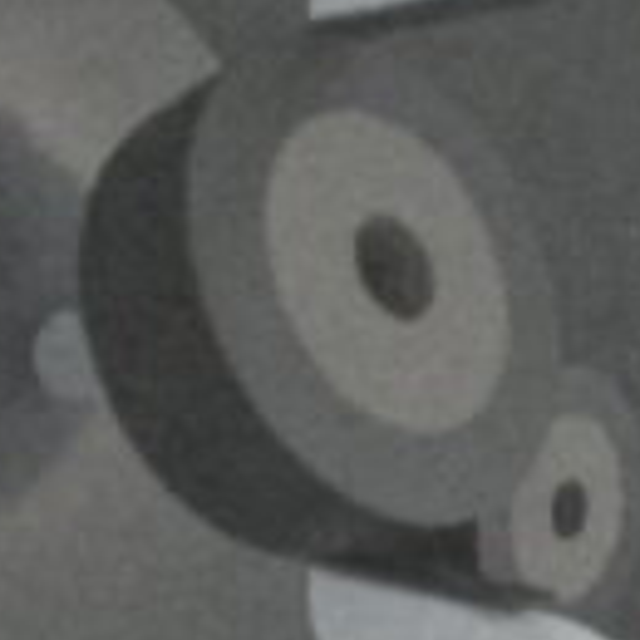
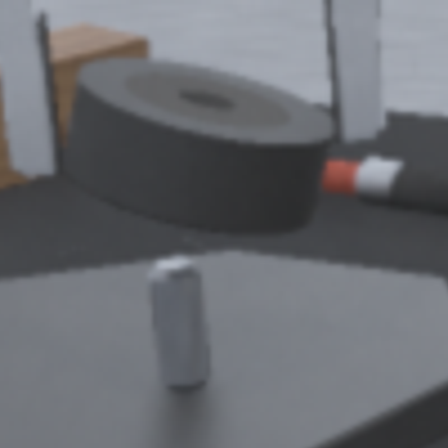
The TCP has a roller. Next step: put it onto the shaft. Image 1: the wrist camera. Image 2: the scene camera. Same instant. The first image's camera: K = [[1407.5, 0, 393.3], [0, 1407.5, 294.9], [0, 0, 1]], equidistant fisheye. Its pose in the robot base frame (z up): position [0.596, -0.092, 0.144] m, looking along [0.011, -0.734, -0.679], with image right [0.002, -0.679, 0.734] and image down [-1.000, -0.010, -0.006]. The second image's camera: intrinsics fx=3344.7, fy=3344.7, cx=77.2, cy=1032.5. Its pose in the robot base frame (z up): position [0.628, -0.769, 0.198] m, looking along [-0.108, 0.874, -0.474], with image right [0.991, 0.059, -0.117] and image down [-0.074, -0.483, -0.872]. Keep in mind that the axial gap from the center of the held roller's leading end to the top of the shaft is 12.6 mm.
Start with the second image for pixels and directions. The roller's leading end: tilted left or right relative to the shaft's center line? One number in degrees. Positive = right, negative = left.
-18

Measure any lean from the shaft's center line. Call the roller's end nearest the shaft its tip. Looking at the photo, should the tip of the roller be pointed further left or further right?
It should be pointed further right.

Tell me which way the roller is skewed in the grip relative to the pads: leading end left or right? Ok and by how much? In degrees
Left, 18°

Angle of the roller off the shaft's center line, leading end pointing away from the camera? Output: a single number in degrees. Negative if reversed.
2

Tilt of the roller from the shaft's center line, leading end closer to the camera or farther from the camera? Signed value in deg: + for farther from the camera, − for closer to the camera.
2

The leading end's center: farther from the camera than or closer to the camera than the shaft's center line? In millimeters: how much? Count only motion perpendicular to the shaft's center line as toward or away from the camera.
Closer, 0.8 mm

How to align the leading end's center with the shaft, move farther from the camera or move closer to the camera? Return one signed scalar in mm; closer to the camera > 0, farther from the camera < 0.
-0.8
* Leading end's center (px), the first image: (274, 323)
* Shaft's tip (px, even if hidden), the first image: (186, 360)
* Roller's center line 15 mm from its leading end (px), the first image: (384, 272)
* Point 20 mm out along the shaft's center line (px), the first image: (324, 366)
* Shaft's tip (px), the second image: (173, 263)
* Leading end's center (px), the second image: (187, 191)
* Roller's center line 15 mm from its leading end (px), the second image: (205, 107)
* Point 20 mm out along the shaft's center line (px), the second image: (161, 151)
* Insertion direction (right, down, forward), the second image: [0.12, 0.87, 0.47]
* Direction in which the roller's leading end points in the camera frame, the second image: [-0.19, 0.85, 0.49]
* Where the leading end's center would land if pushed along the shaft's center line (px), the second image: (194, 262)
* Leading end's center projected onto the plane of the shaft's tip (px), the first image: (190, 322)
